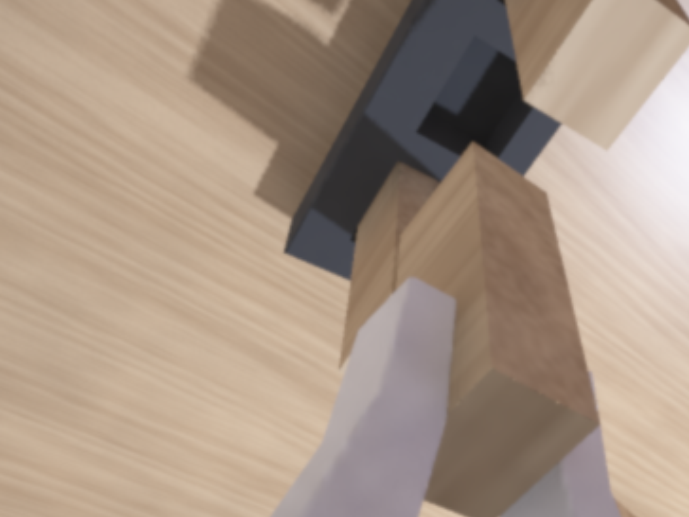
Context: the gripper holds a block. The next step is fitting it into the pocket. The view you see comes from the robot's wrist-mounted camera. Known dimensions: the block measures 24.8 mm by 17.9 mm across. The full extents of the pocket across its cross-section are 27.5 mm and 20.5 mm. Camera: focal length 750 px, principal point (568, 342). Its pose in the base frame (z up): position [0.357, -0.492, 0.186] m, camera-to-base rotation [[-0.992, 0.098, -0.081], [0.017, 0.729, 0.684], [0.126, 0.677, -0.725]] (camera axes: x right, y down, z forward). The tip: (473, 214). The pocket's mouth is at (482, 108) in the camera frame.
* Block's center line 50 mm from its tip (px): (485, 380)
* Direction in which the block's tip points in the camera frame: [-0.13, -0.63, 0.77]
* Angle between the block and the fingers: 11°
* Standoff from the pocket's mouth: 40.9 mm
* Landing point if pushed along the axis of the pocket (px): (467, 119)
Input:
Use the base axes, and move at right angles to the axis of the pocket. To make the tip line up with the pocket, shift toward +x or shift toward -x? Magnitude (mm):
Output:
-x, 3.8 mm
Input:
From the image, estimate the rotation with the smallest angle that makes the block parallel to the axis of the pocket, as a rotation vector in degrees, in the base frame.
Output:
[-4, 0, 0]
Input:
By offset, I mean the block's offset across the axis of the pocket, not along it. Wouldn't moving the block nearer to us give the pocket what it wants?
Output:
Yes
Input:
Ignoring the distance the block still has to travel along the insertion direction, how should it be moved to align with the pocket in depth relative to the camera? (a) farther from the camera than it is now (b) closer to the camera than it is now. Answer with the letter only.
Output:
b
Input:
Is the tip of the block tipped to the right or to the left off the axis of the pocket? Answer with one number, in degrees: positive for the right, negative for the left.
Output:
0
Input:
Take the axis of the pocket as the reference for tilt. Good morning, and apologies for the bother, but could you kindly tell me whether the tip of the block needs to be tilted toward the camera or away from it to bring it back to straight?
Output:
Toward
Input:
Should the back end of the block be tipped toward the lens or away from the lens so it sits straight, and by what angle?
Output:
Away from the lens, 4°
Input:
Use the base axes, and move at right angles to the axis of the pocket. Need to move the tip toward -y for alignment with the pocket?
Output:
Yes
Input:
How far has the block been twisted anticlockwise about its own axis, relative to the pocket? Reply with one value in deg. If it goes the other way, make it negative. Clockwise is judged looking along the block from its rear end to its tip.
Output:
-5
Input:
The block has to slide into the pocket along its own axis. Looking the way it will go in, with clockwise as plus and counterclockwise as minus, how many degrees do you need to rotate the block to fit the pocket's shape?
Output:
-5°
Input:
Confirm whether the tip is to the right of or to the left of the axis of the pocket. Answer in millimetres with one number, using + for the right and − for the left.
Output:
-3.7
